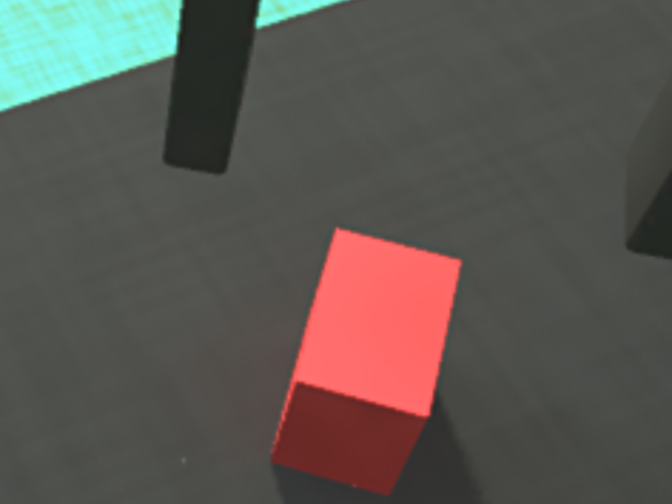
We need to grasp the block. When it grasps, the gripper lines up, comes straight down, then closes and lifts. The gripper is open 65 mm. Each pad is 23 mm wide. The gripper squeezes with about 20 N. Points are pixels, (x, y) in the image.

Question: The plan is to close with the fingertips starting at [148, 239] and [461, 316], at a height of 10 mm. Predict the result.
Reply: It's held firmly, and lifts cleanly.
